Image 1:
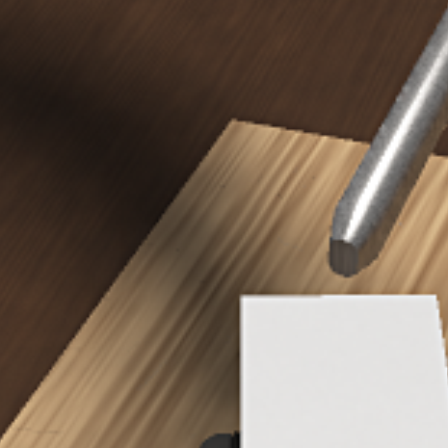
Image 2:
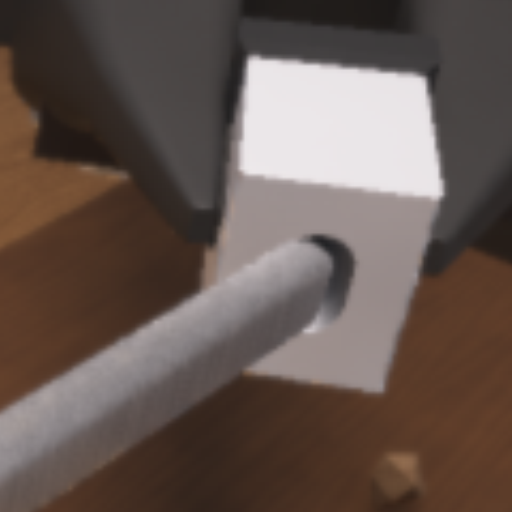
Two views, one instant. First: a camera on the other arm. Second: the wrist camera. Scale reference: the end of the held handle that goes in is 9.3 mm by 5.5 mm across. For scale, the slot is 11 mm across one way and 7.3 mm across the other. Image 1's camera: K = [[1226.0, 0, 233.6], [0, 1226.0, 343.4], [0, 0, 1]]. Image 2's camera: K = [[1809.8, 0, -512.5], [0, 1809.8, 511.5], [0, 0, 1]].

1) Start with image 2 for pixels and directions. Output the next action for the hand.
Swing the held handle's rear end 23 deg right and 9 deg farther from the camera, pivoting on its leading end. Move the held handle 6 mm farther from the camera. Then slide it straight in.
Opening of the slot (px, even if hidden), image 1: (333, 369)
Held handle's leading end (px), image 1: (343, 258)
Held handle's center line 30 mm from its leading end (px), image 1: (431, 93)
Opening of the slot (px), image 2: (312, 284)
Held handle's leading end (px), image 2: (311, 275)
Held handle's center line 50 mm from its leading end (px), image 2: (50, 441)
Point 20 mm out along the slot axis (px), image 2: (312, 371)
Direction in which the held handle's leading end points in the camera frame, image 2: [0.70, -0.35, 0.62]
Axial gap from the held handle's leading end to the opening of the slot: 11 mm
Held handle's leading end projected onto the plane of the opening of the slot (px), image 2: (311, 232)
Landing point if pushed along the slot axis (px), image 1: (349, 332)
